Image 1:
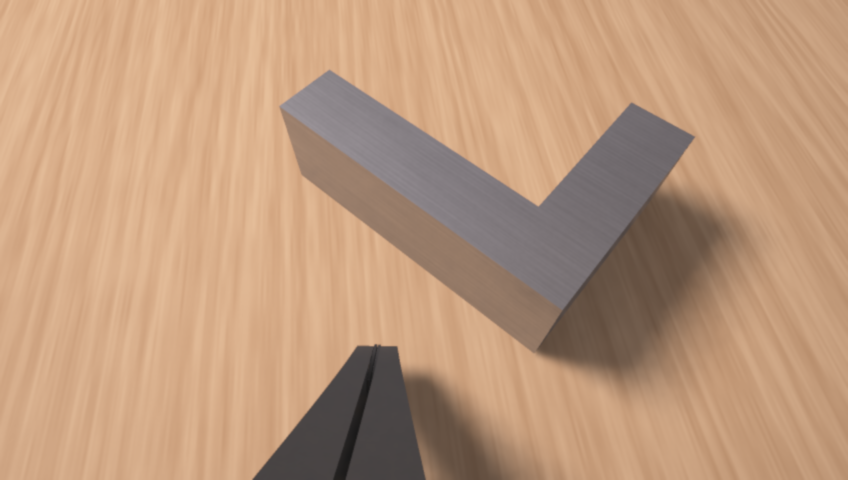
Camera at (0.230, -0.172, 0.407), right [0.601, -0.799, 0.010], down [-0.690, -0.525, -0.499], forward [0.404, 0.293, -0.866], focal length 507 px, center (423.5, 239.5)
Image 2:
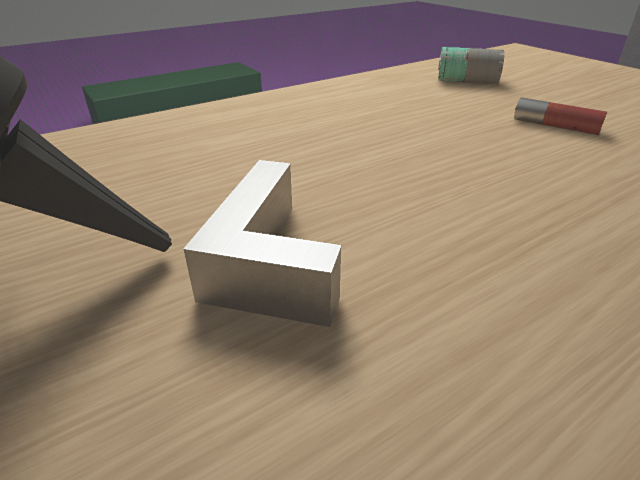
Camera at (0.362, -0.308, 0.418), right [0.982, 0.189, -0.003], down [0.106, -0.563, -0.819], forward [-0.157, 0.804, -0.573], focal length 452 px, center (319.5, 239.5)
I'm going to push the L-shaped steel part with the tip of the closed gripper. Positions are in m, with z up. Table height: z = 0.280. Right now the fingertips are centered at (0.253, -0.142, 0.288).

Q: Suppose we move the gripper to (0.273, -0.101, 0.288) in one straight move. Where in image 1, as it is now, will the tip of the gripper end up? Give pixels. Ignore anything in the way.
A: (307, 213)

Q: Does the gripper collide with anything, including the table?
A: No
